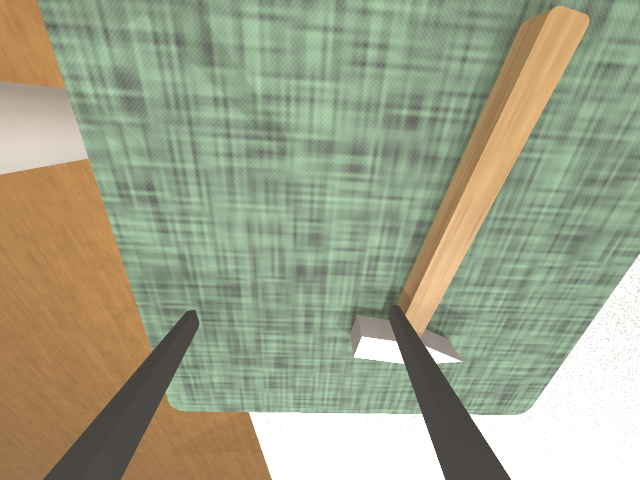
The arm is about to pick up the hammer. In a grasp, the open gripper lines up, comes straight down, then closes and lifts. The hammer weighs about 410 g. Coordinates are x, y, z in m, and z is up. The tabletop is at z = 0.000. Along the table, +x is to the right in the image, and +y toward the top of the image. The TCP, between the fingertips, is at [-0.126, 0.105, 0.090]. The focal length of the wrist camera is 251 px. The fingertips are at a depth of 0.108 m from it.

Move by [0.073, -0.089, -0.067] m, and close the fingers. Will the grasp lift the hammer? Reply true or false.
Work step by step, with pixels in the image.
Open fingertips: [342, 339] and [441, 336]
Their height above the table: 0.023 m
Way in: clear.
The fingers overlap it by 0.002 m from their tips.
They meet a corner or a slope.
That's too steep for friction to hold.
Answer: false

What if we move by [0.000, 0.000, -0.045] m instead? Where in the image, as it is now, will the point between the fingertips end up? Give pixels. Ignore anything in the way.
[299, 260]

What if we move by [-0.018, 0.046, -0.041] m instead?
[260, 184]
